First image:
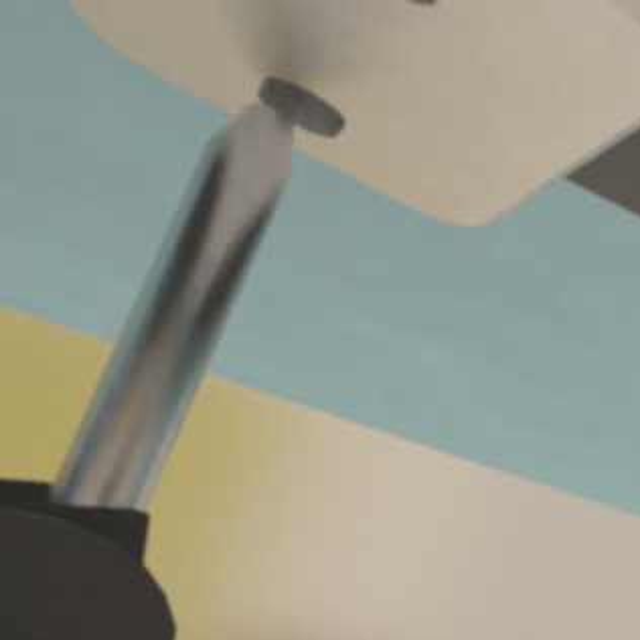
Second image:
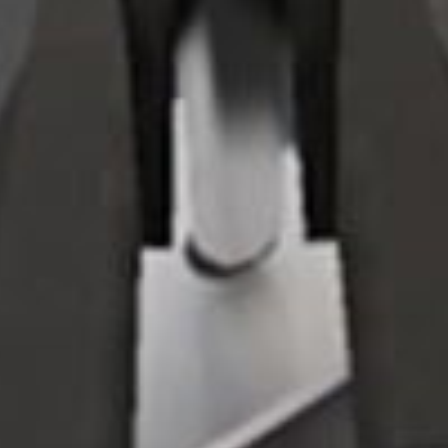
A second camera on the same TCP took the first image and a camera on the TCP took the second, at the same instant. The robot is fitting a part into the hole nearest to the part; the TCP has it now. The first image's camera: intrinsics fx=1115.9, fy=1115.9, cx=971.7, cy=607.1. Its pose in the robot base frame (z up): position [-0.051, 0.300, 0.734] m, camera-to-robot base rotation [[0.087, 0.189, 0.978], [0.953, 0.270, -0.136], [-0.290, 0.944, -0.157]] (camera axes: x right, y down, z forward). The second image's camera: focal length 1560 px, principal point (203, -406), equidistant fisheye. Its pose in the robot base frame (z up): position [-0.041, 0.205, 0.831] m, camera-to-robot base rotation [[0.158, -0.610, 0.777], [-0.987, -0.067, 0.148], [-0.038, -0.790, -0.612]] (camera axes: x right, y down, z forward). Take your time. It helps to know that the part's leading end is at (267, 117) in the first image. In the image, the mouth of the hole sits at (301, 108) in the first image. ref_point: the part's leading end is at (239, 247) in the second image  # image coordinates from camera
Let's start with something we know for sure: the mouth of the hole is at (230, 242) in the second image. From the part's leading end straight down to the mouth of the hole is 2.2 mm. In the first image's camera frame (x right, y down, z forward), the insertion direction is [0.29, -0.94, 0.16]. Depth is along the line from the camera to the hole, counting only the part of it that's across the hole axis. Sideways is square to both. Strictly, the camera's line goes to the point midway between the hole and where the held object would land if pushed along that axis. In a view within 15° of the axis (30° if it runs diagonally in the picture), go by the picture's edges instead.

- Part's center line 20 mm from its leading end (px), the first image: (174, 328)
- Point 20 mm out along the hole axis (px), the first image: (211, 315)
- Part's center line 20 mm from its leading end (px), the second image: (235, 137)
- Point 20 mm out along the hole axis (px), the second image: (224, 134)
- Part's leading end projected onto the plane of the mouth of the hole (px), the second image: (239, 258)
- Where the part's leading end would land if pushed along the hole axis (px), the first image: (278, 94)
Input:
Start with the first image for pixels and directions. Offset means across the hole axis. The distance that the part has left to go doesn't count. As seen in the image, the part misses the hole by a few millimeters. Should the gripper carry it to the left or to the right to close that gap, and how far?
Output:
To the right, 1.9 mm
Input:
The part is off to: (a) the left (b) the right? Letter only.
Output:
a
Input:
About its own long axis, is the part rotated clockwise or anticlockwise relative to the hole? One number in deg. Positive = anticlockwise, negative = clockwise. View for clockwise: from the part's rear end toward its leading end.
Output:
-12
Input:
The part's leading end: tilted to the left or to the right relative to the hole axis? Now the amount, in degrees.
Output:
0°
